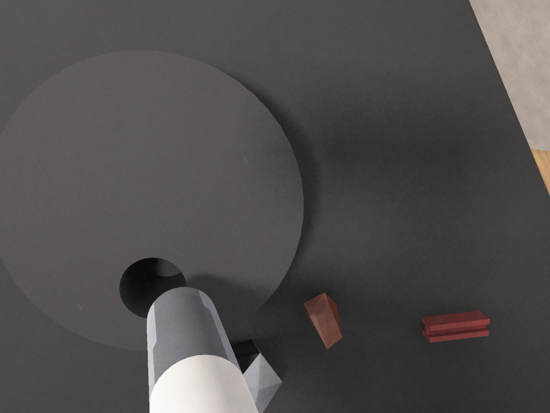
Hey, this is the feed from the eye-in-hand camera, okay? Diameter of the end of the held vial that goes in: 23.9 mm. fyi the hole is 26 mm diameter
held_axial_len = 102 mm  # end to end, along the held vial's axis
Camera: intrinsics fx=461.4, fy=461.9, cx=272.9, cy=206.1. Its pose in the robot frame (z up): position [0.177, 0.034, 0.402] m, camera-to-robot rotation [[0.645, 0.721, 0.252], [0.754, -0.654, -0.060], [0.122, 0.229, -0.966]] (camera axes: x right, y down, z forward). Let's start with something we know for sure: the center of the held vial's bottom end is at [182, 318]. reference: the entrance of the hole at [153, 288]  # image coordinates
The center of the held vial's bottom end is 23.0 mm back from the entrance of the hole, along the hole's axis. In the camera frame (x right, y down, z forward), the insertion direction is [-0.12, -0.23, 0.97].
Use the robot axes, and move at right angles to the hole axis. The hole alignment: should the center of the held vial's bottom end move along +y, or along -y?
-y

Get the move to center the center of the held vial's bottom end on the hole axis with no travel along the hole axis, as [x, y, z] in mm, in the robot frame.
[-9.7, -8.3, 0.0]

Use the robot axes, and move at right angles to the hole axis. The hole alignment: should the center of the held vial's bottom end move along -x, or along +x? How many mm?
-x, 9.7 mm

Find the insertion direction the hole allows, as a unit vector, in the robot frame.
[0.00, 0.00, -1.00]

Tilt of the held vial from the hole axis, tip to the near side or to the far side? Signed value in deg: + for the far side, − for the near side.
5

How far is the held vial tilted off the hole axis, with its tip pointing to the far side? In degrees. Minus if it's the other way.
5

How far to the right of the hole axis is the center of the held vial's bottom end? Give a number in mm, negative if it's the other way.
12.7

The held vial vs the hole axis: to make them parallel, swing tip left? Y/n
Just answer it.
no

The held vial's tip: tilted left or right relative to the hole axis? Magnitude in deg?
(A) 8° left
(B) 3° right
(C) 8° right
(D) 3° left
A
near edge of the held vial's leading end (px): [188, 289]
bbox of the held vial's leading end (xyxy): [150, 289, 212, 347]
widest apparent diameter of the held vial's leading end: 64 px
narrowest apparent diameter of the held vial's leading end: 57 px
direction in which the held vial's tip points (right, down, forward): [-0.27, -0.17, 0.95]
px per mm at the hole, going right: 2.6
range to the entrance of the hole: 19.1 cm
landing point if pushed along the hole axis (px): [186, 291]
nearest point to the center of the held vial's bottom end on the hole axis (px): [144, 315]
